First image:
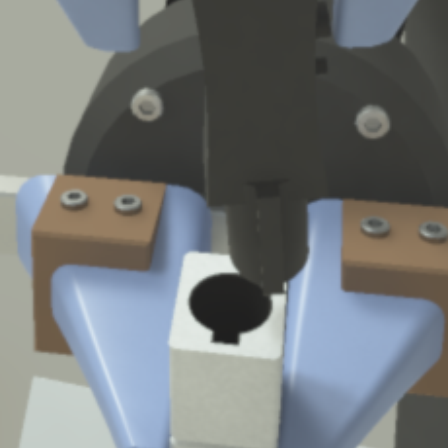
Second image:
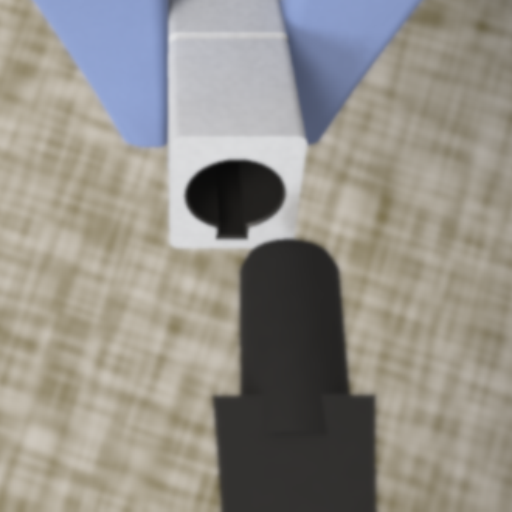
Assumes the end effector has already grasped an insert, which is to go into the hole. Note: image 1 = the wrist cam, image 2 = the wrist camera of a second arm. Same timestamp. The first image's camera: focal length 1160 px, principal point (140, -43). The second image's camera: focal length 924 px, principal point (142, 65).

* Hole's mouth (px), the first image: (230, 302)
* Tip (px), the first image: (269, 257)
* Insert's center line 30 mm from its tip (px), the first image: (257, 56)
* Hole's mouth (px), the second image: (235, 195)
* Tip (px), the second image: (288, 261)
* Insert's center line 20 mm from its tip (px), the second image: (299, 500)
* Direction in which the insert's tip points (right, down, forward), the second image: [0.07, -0.74, 0.67]
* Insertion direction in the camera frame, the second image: [0.01, -0.62, 0.79]
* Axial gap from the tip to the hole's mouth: 0.77 cm
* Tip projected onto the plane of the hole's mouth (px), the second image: (279, 197)
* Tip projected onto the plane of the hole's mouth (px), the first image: (267, 308)
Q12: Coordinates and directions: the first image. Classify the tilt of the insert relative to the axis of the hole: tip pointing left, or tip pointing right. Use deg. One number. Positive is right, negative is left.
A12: 4
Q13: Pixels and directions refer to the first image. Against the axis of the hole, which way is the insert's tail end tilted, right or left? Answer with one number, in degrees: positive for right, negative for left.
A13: -4
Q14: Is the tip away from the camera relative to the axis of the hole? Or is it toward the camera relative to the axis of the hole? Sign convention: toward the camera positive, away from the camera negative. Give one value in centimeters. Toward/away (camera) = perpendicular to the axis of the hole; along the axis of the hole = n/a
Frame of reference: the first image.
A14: 0.05
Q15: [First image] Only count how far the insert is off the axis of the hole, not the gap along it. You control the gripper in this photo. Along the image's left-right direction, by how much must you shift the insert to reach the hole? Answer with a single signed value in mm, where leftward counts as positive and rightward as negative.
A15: +4.2 mm
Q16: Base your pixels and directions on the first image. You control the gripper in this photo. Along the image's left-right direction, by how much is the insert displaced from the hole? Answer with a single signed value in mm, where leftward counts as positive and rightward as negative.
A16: -4.2 mm
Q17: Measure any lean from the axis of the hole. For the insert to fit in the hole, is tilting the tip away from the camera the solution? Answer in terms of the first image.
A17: No
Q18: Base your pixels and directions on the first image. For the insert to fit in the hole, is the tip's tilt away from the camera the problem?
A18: Yes
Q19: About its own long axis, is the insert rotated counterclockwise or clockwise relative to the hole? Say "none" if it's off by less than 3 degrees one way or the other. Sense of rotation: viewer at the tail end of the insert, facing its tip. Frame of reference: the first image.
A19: Counterclockwise
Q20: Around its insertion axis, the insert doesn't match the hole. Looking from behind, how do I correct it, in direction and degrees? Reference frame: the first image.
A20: Clockwise by 9°
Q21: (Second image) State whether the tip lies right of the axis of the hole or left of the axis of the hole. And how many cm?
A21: Right, 0.42 cm
